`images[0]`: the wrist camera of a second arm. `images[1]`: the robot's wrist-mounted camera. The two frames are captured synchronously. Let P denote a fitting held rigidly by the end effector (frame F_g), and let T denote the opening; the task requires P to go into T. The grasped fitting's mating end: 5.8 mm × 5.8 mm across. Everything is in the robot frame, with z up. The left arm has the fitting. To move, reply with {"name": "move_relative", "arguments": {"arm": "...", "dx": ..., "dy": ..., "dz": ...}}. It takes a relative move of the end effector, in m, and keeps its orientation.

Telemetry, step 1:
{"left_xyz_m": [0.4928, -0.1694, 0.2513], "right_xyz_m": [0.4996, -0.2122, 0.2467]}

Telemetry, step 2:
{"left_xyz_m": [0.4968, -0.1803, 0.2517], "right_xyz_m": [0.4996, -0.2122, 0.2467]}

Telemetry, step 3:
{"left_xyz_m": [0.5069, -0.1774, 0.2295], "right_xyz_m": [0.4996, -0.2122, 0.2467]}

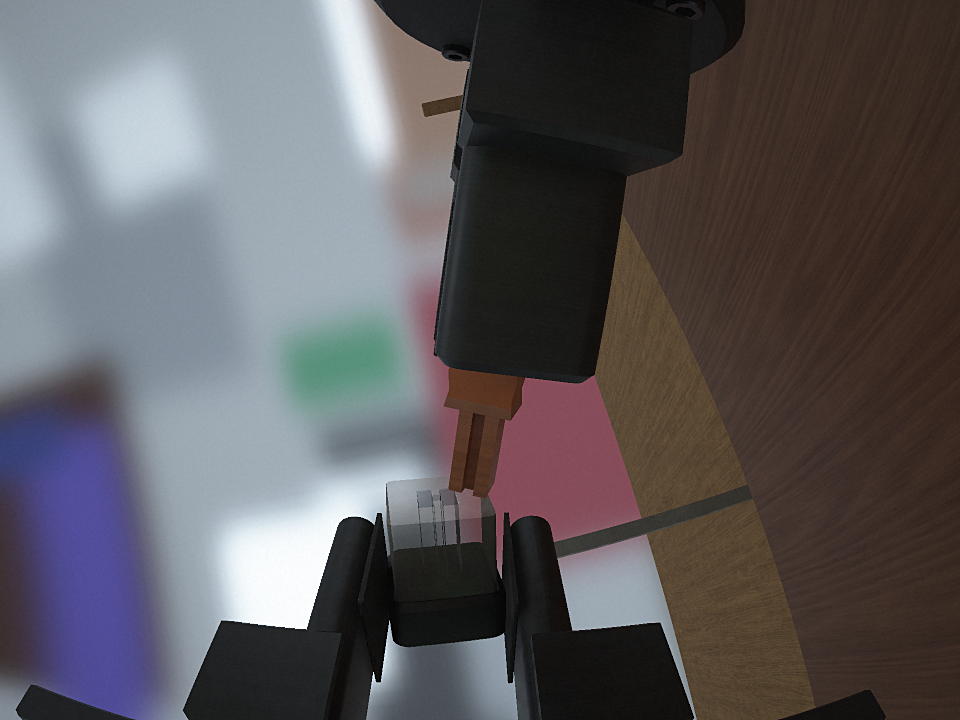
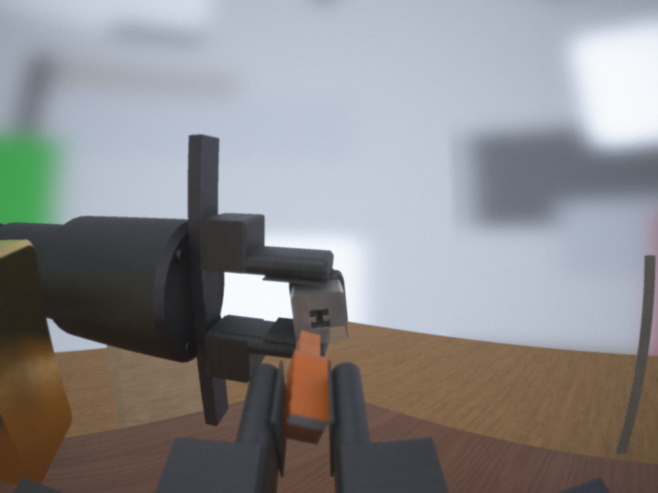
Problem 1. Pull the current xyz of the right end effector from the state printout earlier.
[0.4996, -0.2122, 0.2467]

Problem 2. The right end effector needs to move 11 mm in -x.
{"name": "move_relative", "arguments": {"arm": "right", "dx": -0.0110, "dy": 0.0000, "dz": 0.0000}}
